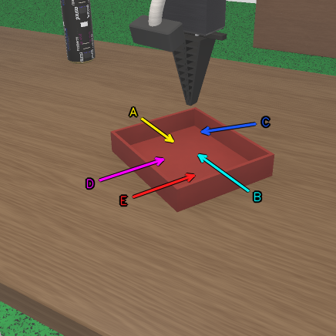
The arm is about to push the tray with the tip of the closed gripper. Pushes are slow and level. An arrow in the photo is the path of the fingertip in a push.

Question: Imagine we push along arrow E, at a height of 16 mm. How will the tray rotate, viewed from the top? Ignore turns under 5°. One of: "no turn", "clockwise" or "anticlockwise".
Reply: anticlockwise
